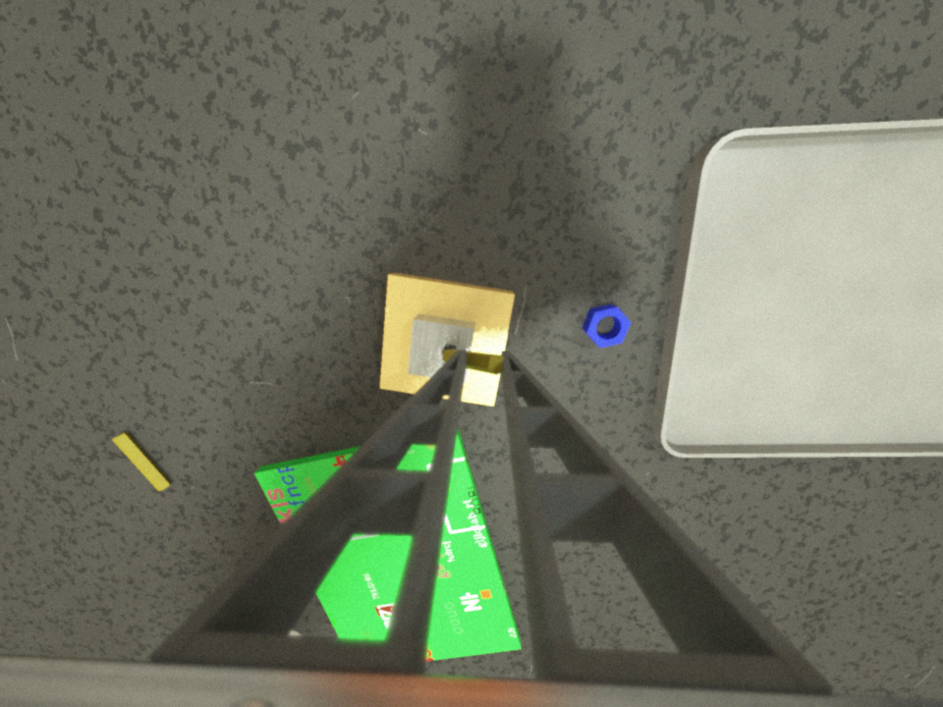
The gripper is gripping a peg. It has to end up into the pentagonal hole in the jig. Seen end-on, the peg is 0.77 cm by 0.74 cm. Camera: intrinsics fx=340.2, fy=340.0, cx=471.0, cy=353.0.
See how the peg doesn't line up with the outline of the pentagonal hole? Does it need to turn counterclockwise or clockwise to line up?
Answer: clockwise
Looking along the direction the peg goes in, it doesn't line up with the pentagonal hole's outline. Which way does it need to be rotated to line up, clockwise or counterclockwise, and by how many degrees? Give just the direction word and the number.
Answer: clockwise 8.5
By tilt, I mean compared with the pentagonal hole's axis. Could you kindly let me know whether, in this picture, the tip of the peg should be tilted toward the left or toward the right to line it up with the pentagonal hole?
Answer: The tip should be tilted toward the right.
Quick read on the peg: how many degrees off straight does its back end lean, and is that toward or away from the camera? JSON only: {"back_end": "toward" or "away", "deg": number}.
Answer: {"back_end": "toward", "deg": 23.1}
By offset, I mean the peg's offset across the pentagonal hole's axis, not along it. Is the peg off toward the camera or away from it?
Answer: away
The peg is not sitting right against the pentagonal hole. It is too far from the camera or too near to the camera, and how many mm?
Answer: Too far from the camera, by 1.0 mm.
